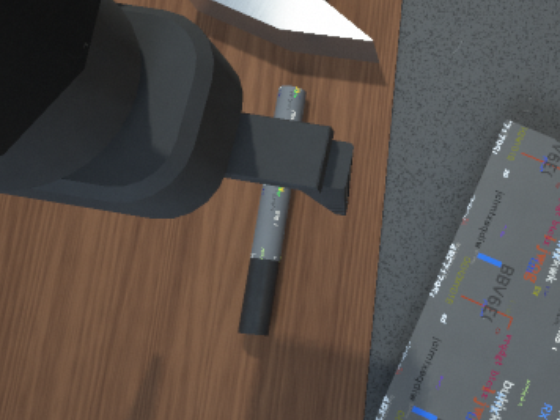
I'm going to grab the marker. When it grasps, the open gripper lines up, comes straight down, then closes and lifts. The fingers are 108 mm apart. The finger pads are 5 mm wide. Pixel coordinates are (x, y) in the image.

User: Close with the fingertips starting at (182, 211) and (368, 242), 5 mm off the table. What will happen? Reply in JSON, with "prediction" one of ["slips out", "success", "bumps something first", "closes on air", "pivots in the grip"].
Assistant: {"prediction": "success"}
